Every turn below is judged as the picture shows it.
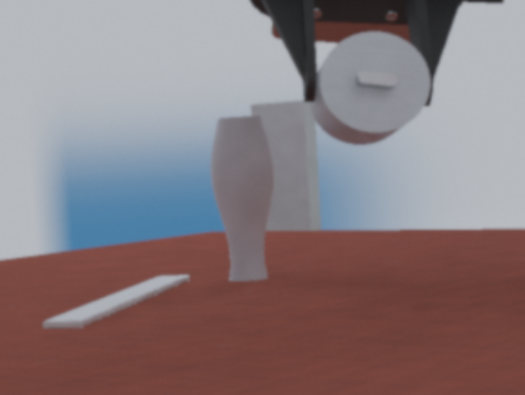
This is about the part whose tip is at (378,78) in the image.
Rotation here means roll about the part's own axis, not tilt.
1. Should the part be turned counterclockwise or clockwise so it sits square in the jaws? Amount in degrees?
counterclockwise, 4°
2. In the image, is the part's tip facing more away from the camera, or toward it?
toward
